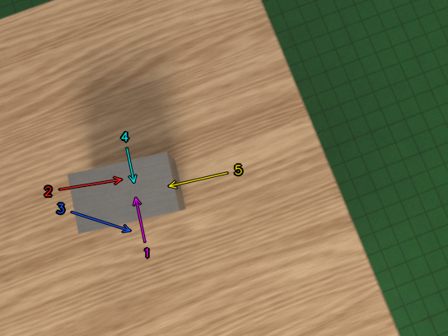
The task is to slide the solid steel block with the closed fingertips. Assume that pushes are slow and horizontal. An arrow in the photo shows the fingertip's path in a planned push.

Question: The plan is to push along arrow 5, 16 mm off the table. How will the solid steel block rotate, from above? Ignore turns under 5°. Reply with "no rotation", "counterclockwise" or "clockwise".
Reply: no rotation
